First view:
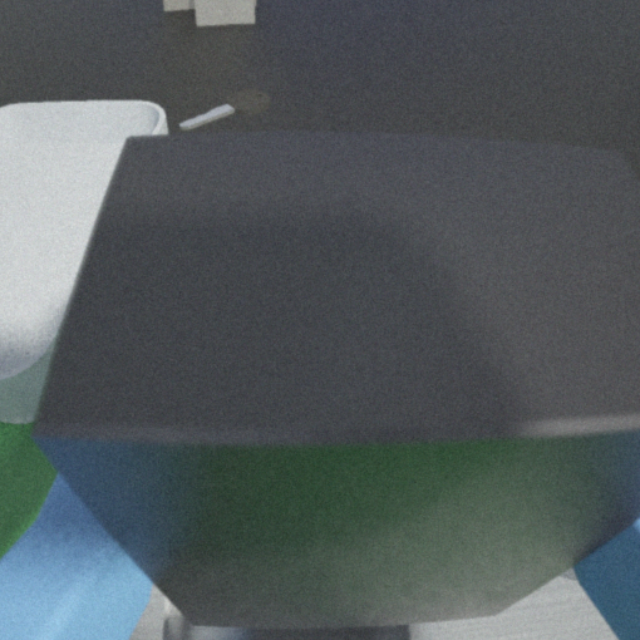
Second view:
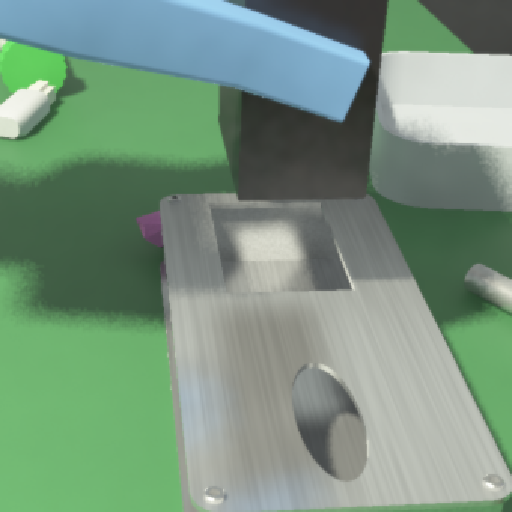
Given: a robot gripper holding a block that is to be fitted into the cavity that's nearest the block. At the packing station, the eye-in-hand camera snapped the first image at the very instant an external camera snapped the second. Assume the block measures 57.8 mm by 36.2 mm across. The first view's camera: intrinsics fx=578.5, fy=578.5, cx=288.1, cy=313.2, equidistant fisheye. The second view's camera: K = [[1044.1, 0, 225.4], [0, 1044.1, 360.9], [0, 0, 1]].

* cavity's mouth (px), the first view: [286, 578]
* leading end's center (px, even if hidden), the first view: [343, 540]
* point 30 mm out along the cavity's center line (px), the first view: [285, 544]
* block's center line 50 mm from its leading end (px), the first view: [377, 419]
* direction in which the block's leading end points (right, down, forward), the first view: [0.00, 0.64, 0.77]
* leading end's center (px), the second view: [287, 159]
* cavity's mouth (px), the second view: [277, 244]
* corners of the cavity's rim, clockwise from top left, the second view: [209, 204], [320, 202], [355, 289], [226, 293]
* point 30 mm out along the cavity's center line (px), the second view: [282, 159]
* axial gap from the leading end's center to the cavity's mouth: 35.0 mm
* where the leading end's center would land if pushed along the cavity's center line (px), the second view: [280, 261]
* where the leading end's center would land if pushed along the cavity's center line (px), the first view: [332, 580]

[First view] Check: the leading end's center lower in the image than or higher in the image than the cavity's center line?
lower

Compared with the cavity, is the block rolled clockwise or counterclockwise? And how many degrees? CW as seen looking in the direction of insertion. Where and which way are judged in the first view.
0.0°

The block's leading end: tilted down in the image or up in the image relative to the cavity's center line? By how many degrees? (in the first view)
0.0°

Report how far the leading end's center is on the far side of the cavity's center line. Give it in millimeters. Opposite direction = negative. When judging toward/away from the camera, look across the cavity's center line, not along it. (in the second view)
-11.5

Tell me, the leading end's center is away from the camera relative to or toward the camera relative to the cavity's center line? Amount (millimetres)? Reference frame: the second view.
toward, 11.5 mm
